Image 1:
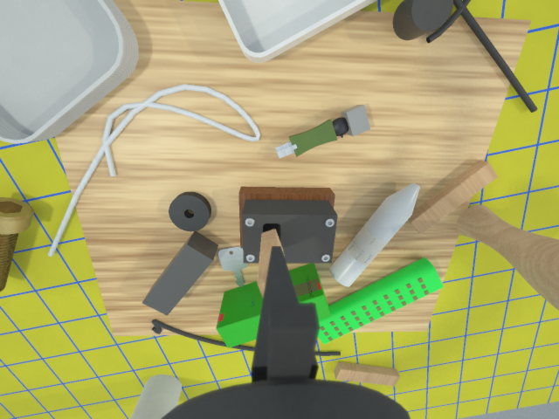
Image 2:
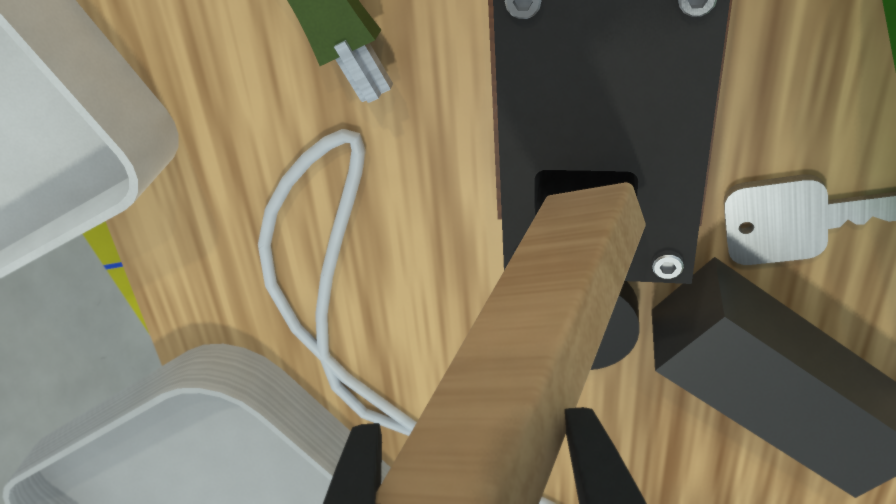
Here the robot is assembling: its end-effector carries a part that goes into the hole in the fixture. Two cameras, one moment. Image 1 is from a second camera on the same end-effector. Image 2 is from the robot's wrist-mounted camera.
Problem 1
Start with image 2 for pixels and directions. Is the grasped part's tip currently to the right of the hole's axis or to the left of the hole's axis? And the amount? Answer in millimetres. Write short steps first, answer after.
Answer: Leading end at (594, 212), hole at (585, 198)
Gap along the axis ≈ 6.0 mm
Pushed straight in, it lands at (595, 196)
Its miss has a component of 9.9 px to the right
Scale that way ≈ 4.95 px/mm
Offset = 9.9 / 4.95 = 2.0 mm
Answer: right, 2.0 mm

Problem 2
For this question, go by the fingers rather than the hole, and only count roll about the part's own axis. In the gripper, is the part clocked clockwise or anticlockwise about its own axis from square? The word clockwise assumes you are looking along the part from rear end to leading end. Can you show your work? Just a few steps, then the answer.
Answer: Across its leading end, its midline runs from (552, 218) to (639, 205)
Square in the fingers, that would run from (549, 204) to (641, 219)
So it's rolled about 20° anticlockwise
Answer: anticlockwise

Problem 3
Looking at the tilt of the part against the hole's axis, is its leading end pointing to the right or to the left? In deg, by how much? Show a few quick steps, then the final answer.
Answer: Leading end at (594, 212)
50 mm back along its center line: (511, 386)
If it were straight, that would be at (588, 396)
The difference has a component of 77.6 px to the left
At about 6.68 px/mm, that's 77.6 / 6.68 = 11.6 mm
Its rear end leans asin(11.6 / 50) = 13° that way, so its leading end points to the right
Answer: right, 13°

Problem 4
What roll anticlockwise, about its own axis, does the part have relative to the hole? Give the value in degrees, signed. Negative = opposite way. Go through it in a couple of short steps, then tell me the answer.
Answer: Across its leading end, its midline runs from (552, 218) to (639, 205)
Matched to the hole, that would run from (549, 204) to (641, 219)
So it's rolled about 20° anticlockwise
Answer: 20

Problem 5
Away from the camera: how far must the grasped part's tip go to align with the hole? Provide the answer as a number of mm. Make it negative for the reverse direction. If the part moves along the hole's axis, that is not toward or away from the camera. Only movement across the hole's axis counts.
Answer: 0.6

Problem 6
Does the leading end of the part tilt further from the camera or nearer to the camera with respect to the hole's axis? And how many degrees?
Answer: nearer, 1°

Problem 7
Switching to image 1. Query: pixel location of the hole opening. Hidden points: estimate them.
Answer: (271, 236)

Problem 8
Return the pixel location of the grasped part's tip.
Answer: (272, 242)

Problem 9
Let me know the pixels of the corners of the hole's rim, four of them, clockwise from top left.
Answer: (262, 223), (281, 223), (280, 248), (262, 248)

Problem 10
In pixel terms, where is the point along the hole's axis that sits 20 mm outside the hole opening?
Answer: (272, 250)

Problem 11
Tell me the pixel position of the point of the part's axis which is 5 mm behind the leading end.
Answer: (272, 244)

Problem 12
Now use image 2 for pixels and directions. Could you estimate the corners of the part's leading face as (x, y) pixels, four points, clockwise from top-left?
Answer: (543, 196), (631, 181), (647, 228), (561, 240)

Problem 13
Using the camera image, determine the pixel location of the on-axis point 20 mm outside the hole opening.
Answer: (582, 255)

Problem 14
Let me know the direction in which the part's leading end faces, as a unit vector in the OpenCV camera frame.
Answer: [0.39, -0.57, 0.72]

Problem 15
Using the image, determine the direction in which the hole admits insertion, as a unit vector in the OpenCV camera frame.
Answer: [0.16, -0.59, 0.79]

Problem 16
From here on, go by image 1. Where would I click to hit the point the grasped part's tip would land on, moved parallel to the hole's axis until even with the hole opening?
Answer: (272, 238)

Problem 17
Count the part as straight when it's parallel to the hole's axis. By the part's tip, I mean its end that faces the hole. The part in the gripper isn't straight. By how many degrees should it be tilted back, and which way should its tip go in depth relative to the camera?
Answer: 13°, tip toward the camera

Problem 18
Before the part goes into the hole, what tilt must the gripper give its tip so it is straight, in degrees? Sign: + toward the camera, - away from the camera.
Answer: +13°
